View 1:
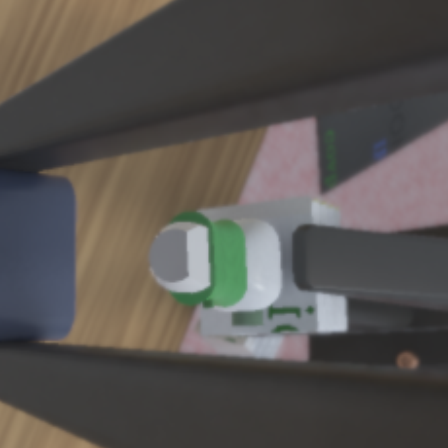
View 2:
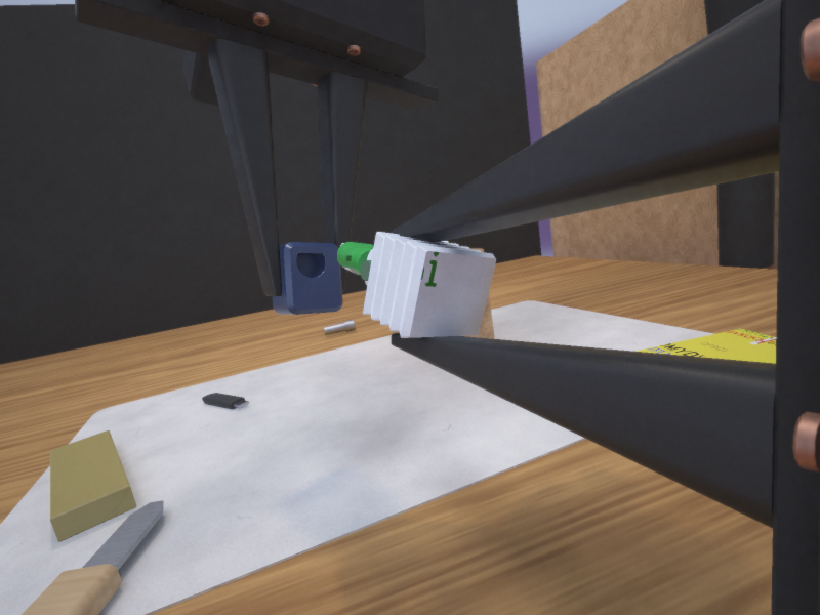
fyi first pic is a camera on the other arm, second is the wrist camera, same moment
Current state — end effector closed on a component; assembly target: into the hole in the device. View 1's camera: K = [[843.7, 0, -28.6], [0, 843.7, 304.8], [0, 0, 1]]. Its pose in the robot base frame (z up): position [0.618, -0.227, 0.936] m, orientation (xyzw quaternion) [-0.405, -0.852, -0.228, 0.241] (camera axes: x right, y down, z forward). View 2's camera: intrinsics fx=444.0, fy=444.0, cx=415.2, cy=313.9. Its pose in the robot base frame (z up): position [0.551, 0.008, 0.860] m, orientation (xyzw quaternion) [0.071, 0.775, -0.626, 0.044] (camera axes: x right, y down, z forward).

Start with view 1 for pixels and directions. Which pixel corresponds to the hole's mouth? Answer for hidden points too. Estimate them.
[49, 270]
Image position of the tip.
[173, 255]
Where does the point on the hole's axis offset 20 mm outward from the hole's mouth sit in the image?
[152, 274]
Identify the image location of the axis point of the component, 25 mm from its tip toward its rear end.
[236, 265]
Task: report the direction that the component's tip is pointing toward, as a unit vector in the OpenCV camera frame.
[-0.63, -0.02, -0.78]
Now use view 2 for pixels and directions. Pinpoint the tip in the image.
[349, 252]
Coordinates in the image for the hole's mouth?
[311, 262]
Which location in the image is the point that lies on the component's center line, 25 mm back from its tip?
[391, 269]
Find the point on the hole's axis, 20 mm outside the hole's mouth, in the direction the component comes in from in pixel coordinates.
[337, 257]
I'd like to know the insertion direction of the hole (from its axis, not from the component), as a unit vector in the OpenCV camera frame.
[-0.61, -0.01, 0.79]
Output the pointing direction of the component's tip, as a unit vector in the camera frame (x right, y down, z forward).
[-0.58, -0.30, 0.76]
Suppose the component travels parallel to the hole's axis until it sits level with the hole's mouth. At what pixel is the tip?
[318, 258]
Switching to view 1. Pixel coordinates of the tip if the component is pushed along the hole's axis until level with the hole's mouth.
[55, 249]
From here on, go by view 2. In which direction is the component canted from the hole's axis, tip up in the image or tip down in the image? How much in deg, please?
16.6 degrees up
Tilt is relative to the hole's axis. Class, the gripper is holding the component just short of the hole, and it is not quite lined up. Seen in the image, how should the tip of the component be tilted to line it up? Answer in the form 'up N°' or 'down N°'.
down 16.6°
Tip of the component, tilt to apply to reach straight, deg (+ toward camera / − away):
4.6°
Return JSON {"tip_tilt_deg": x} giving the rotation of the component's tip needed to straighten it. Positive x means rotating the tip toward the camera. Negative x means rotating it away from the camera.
{"tip_tilt_deg": 4.6}
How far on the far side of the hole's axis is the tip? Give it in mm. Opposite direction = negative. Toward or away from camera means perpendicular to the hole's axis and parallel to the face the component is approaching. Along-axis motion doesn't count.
3.1
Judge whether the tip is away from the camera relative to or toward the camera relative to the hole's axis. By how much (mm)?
3.1 mm away
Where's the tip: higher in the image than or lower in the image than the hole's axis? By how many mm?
0.8 mm higher
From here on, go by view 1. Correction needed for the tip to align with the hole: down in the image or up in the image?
Down
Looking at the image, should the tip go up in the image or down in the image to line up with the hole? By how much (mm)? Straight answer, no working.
3.0 mm down
